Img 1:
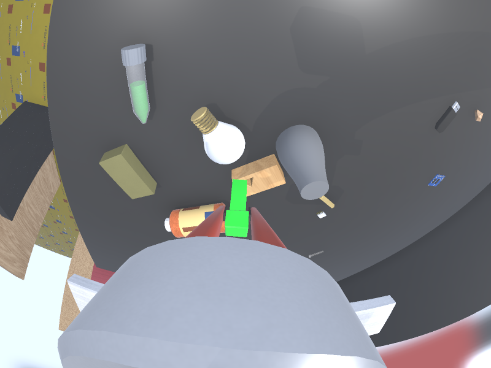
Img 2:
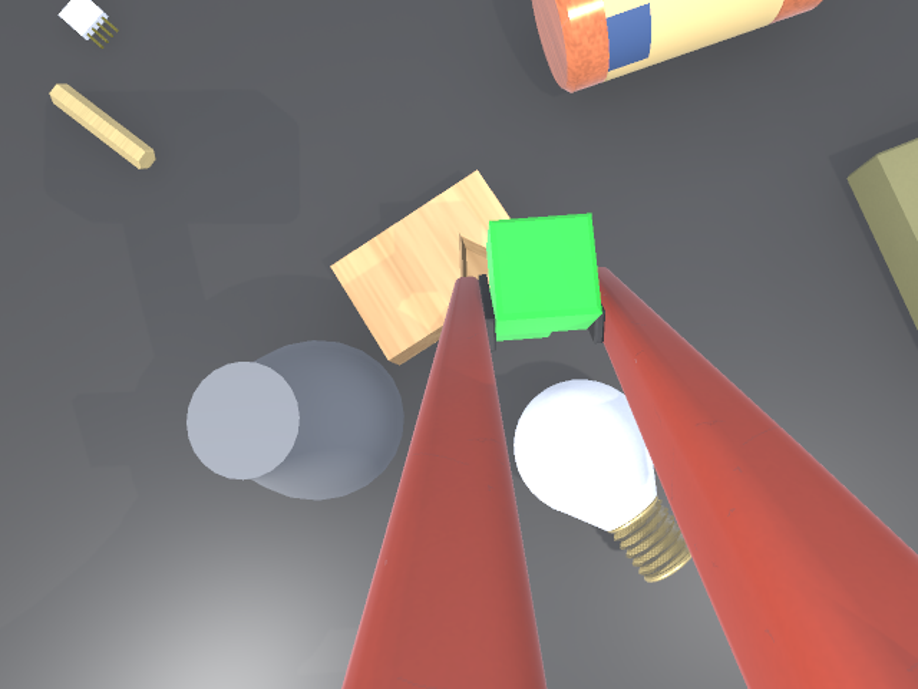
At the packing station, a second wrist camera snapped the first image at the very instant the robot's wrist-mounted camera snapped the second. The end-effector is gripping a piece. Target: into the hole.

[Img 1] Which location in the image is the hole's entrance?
(248, 182)
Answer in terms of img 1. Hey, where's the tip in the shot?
(239, 182)
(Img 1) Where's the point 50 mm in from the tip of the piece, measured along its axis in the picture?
(236, 229)
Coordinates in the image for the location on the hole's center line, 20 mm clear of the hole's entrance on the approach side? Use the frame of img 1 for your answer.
(249, 197)
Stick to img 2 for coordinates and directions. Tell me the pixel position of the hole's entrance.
(477, 260)
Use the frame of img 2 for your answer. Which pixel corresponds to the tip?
(519, 324)
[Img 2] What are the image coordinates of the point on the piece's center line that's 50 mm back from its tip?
(544, 268)
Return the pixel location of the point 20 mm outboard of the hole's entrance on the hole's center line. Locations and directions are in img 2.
(471, 242)
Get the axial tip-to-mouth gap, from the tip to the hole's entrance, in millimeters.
18.7 mm
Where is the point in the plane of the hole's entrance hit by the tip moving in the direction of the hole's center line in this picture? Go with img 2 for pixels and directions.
(520, 333)
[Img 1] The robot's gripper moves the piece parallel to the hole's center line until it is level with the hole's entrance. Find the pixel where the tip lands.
(238, 168)
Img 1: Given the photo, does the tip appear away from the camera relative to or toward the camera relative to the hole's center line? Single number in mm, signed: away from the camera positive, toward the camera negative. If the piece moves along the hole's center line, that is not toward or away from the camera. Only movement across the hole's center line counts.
-23.1
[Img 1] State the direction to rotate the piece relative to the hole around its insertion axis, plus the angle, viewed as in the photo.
counterclockwise, 28°
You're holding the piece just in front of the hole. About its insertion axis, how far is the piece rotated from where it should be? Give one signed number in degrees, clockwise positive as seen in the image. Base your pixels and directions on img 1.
+28°
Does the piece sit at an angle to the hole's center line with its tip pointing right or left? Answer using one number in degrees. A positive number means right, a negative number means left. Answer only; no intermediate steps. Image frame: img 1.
6
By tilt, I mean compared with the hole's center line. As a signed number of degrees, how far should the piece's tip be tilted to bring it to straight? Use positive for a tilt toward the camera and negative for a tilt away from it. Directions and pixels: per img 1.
-2°
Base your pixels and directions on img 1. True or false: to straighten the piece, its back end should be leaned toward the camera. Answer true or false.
true
